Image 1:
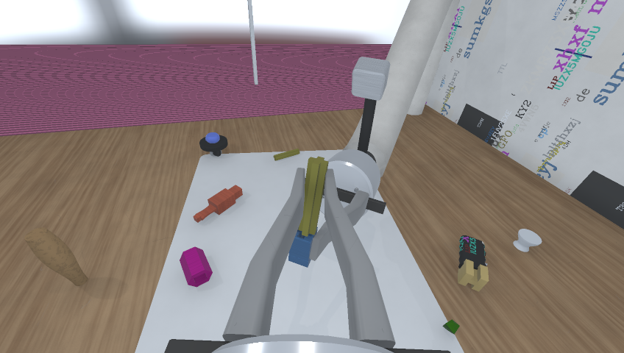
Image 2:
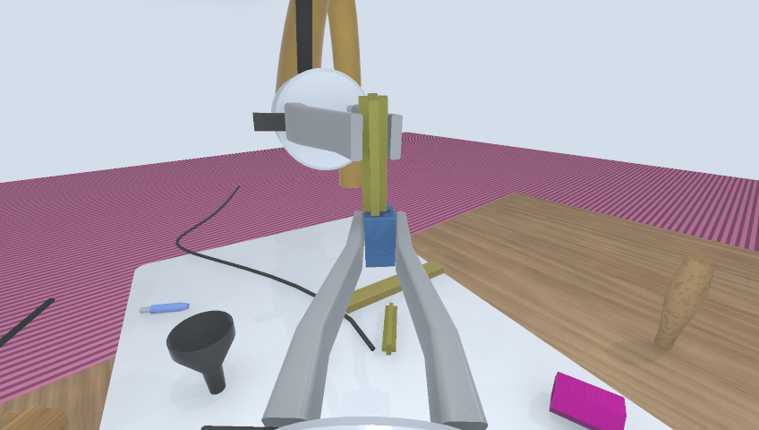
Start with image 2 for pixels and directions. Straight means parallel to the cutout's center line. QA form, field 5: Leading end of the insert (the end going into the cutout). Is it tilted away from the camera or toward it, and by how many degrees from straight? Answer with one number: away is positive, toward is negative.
9.0°
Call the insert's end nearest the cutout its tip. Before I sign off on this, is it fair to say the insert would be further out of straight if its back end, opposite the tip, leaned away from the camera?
No
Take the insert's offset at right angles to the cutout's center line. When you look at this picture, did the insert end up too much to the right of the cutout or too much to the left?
left
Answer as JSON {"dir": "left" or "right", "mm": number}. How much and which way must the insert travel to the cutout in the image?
{"dir": "right", "mm": 2.4}
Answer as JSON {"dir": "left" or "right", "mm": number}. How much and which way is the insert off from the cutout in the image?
{"dir": "left", "mm": 2.4}
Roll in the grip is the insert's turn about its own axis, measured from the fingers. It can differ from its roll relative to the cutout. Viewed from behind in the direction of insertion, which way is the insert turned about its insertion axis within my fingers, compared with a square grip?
Clockwise
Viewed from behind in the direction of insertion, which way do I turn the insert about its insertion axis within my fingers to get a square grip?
Anticlockwise
